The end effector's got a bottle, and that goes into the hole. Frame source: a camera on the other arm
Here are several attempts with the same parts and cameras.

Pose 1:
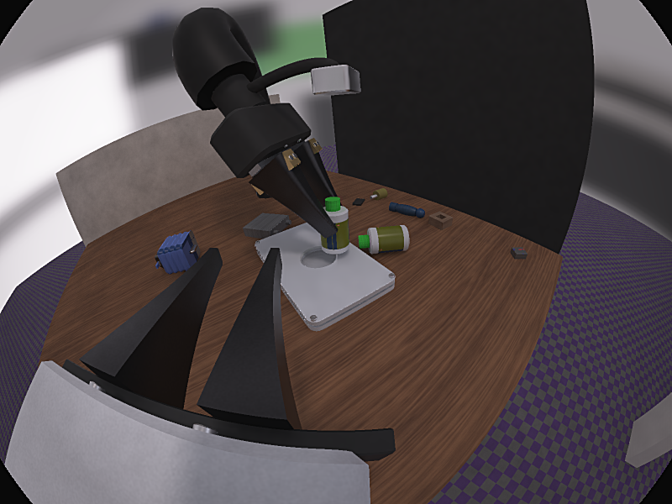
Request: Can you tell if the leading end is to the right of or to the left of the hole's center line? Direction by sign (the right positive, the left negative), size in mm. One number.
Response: 21
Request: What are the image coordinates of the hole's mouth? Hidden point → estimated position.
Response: (318, 256)
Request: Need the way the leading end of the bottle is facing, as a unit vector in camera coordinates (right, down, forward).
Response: [0.06, 0.87, 0.48]

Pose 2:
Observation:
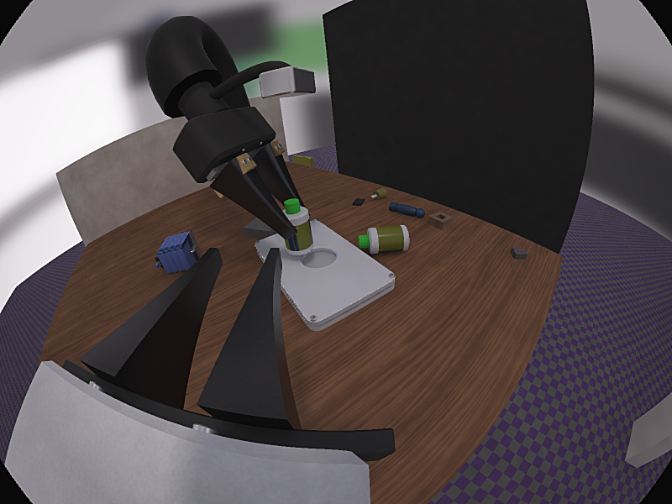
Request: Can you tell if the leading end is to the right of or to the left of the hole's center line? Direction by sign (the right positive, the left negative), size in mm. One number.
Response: -20
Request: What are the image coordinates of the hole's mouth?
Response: (318, 256)
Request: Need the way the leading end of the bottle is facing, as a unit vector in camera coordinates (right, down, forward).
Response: [0.09, 0.82, 0.56]

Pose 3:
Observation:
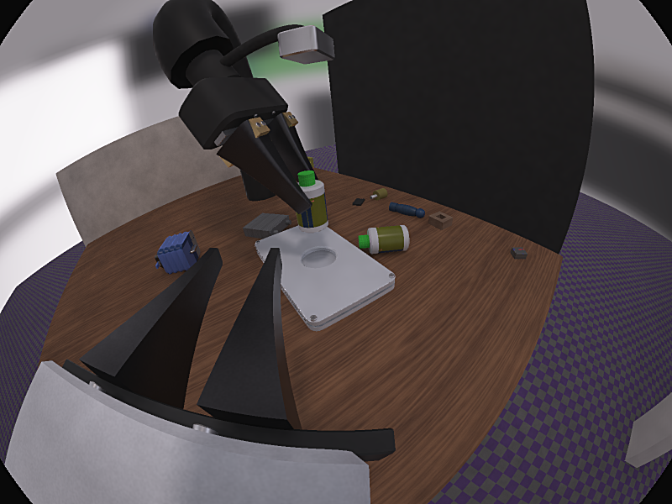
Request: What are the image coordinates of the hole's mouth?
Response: (318, 256)
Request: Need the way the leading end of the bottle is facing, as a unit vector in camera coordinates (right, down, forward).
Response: [0.09, 0.83, 0.55]

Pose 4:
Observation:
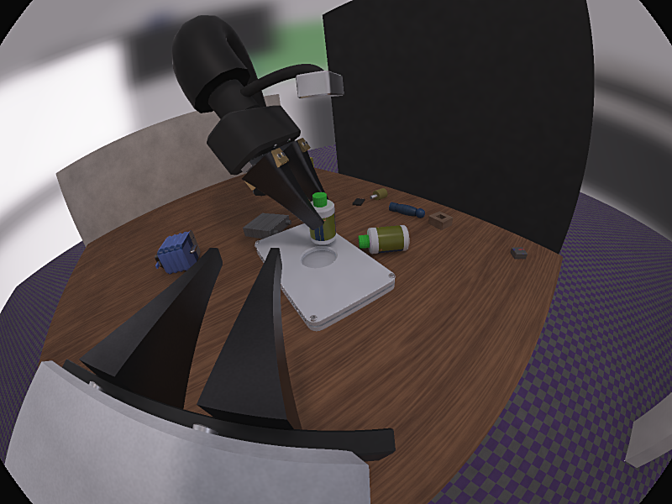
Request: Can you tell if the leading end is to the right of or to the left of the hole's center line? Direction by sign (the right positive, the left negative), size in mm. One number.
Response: 9
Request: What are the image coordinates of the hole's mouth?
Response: (318, 256)
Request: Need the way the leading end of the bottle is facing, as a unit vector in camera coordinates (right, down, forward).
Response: [0.05, 0.78, 0.62]

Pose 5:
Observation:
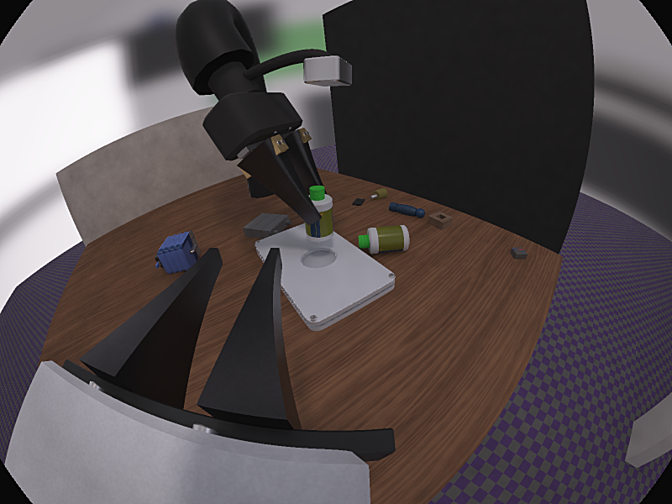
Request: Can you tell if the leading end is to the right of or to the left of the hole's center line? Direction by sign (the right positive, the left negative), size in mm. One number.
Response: 5
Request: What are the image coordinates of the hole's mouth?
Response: (318, 256)
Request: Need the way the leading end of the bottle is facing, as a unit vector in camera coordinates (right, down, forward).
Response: [0.02, 0.83, 0.56]

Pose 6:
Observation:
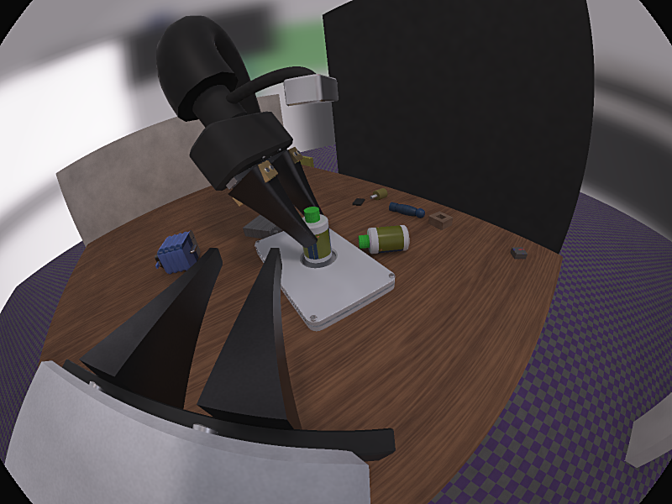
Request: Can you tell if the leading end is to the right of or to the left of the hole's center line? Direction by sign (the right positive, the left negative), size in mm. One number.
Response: 0
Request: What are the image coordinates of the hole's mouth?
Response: (318, 256)
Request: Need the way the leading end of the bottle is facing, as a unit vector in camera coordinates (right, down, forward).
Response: [0.09, 0.82, 0.56]
